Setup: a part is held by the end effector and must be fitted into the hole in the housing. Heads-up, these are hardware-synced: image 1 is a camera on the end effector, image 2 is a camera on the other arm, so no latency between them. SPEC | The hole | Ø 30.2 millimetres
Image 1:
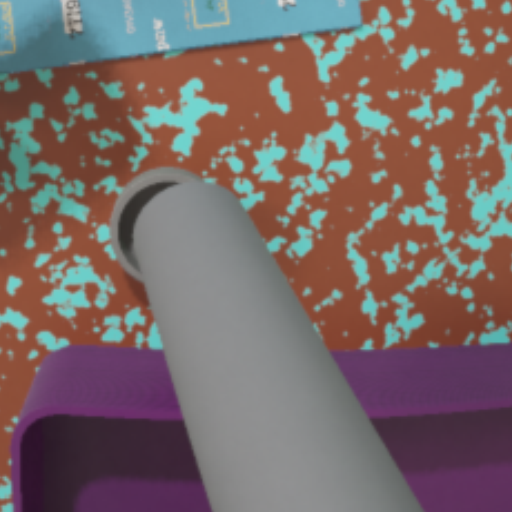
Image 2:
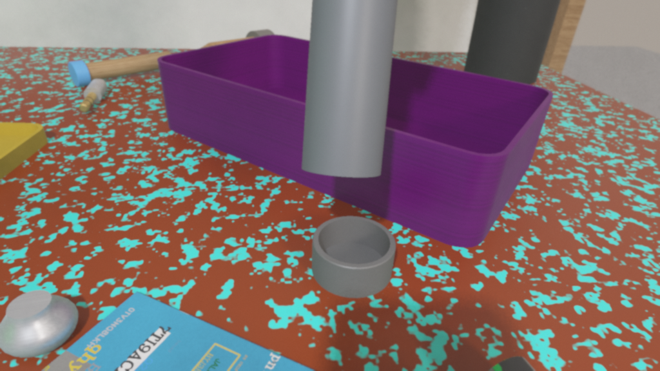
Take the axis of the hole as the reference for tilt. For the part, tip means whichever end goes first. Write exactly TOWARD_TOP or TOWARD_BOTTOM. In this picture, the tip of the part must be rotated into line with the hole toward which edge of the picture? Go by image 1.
TOWARD_BOTTOM

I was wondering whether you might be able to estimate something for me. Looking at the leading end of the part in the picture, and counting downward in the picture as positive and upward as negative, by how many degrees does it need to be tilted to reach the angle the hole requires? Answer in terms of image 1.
+19°

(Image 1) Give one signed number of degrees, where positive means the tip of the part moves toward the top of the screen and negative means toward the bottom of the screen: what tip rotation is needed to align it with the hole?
-19

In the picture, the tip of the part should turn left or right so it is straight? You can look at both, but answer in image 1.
right

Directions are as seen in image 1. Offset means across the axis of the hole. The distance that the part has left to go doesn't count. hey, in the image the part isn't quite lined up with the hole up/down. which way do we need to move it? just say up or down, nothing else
down

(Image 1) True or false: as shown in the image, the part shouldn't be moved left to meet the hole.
False
